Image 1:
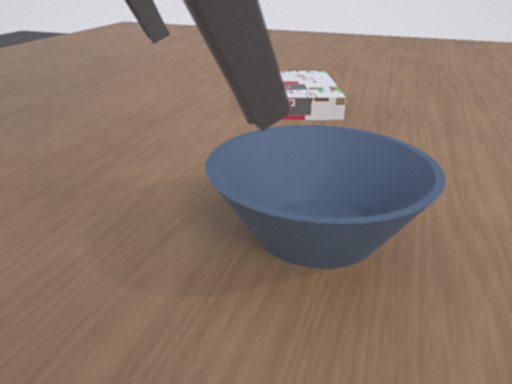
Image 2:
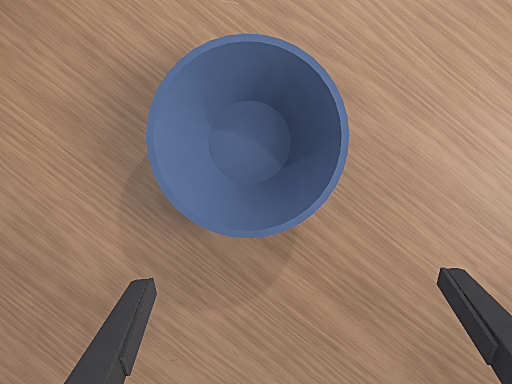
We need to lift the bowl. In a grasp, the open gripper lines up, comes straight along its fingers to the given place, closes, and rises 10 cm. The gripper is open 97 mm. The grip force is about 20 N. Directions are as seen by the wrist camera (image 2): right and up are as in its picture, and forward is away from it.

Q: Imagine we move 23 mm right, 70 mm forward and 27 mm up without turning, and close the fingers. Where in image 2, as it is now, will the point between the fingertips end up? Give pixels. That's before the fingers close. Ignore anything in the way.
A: (324, 197)

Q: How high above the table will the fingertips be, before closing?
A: 8 mm

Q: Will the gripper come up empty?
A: Yes.
